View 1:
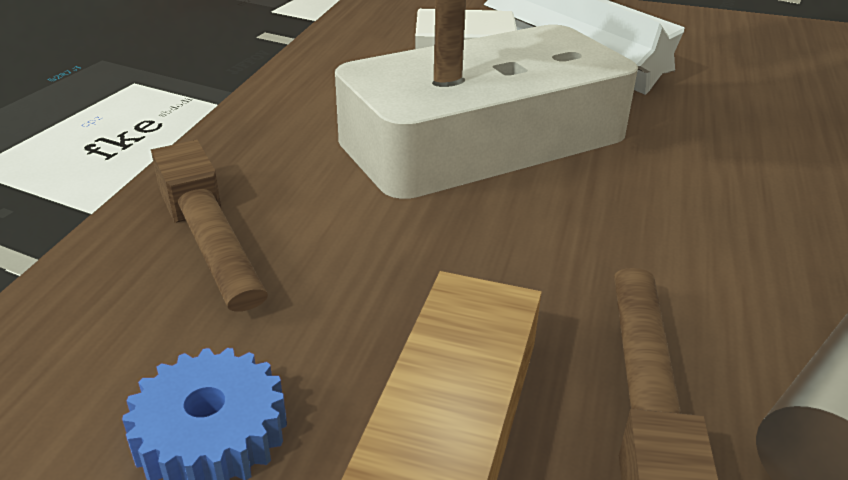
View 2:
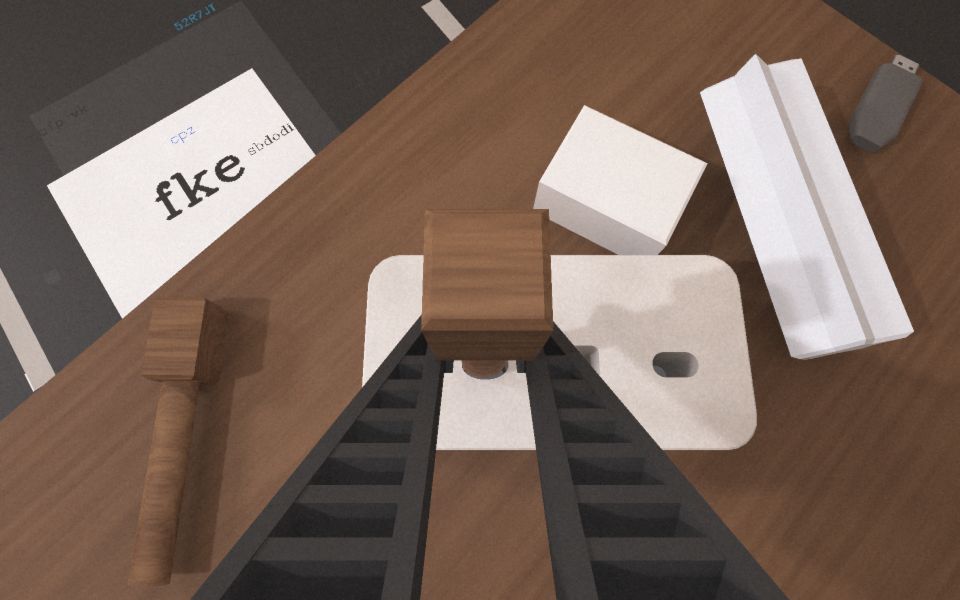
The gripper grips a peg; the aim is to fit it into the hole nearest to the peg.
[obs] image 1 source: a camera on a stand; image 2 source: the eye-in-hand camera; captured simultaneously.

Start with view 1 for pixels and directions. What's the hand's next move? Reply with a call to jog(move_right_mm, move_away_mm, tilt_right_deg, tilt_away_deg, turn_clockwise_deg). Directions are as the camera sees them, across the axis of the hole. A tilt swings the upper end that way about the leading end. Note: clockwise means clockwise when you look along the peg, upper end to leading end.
jog(0.3, 0.5, 0, 0, 0)

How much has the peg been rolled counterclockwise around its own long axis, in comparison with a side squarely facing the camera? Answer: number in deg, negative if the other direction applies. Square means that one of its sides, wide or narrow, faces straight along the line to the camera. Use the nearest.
30
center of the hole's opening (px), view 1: (448, 81)
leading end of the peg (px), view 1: (447, 77)
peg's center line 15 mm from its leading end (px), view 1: (449, 30)
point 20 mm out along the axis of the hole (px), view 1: (451, 18)
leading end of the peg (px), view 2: (483, 364)
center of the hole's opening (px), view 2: (485, 364)
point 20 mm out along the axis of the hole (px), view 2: (486, 349)
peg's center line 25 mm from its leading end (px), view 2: (483, 345)
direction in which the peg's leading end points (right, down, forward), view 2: [0.00, 0.27, 0.96]
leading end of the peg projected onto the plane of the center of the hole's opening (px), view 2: (483, 365)
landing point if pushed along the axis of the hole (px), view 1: (447, 82)
